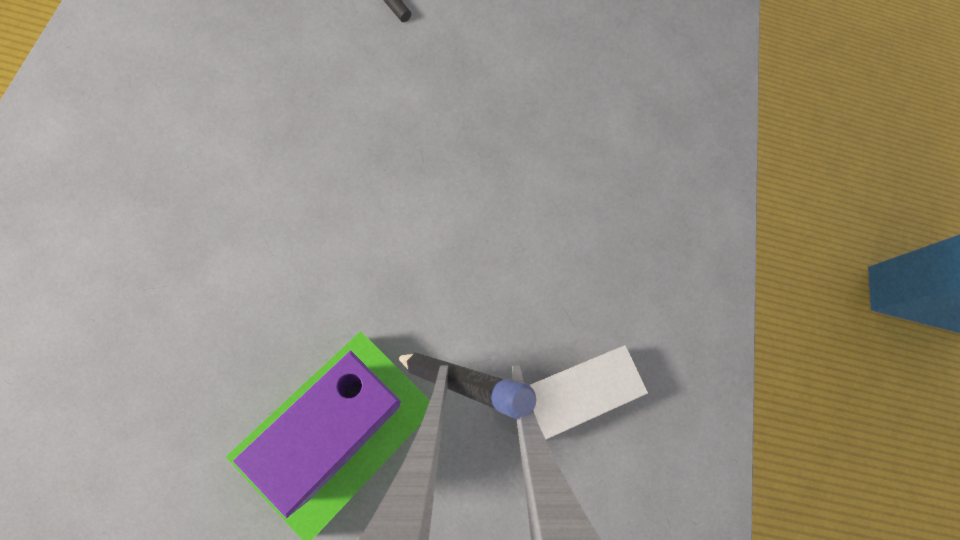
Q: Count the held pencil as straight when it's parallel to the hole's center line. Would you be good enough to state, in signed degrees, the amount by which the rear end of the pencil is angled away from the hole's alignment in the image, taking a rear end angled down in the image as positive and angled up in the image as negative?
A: +14.0°
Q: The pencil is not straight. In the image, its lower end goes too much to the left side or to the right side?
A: left
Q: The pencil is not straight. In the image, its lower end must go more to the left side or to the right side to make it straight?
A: right
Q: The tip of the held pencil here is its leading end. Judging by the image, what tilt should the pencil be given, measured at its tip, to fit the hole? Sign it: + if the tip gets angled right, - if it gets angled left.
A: 19.3°
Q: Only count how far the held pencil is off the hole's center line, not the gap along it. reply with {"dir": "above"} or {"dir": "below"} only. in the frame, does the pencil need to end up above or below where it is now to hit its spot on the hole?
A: {"dir": "below"}
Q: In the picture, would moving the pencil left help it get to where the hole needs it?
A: Yes
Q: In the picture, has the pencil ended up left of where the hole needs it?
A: No
